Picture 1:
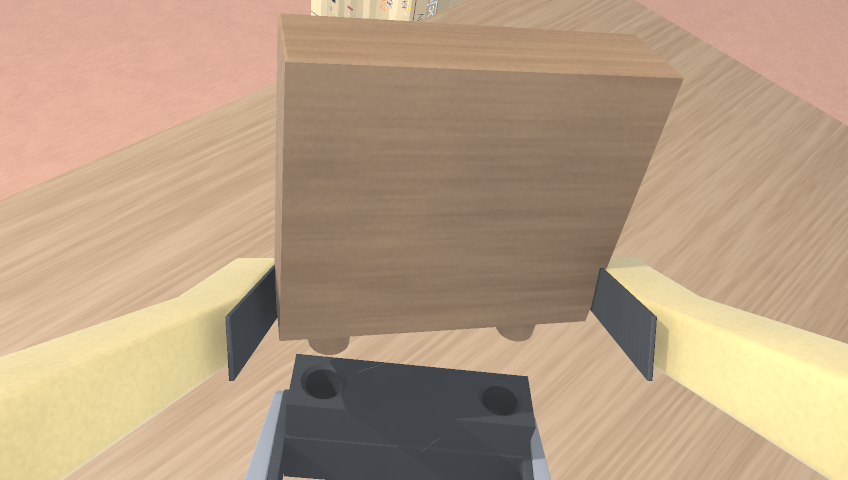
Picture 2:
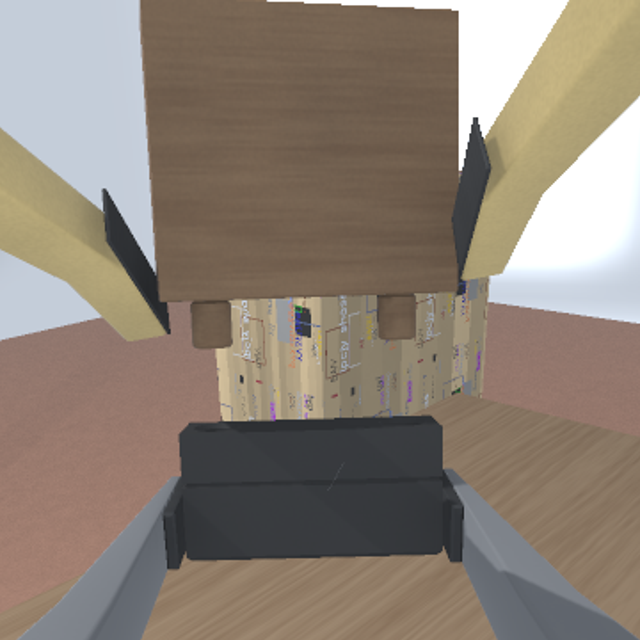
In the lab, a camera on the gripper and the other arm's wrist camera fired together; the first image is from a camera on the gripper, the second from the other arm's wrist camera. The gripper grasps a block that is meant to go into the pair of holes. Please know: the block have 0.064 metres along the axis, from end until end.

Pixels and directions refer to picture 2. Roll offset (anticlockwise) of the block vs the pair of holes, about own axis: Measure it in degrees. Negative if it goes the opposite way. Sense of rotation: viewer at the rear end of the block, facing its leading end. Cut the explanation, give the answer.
+13
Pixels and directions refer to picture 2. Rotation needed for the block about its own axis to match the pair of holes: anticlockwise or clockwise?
clockwise
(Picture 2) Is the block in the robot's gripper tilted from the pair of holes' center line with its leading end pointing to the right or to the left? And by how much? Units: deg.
0 deg
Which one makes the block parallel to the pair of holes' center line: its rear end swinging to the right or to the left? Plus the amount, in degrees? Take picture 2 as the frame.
0 deg
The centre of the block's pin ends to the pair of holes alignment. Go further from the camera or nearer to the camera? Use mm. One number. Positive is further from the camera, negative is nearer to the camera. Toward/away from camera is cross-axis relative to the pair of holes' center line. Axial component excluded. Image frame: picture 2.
0
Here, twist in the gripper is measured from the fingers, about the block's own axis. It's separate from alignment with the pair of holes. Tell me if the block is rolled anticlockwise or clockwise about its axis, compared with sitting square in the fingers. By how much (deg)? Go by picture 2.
anticlockwise, 13 deg
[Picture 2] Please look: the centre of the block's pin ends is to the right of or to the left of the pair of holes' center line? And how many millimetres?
0 mm
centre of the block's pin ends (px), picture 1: x=424, y=335
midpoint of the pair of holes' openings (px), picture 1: x=413, y=389
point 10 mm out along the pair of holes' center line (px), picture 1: x=419, y=359
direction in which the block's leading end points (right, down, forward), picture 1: [-0.14, 0.78, 0.61]
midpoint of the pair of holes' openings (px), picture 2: x=309, y=424
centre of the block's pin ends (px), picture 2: x=307, y=343
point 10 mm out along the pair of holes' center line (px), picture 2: x=308, y=378
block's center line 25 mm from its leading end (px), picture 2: x=303, y=221
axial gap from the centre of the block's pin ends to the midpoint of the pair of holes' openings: 18 mm
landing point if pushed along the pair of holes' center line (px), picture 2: x=309, y=424
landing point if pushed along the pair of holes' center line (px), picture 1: x=413, y=389
